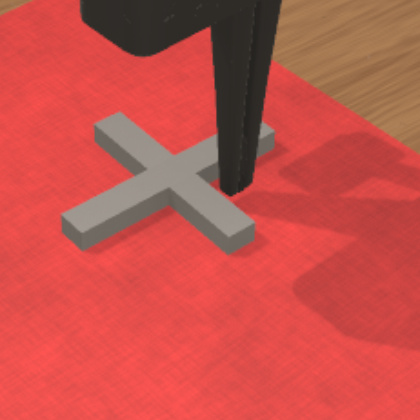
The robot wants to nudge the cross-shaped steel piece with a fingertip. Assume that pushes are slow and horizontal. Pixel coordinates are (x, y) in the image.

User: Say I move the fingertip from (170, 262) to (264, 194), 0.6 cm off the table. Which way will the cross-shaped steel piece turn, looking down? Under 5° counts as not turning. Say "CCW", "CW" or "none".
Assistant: CCW
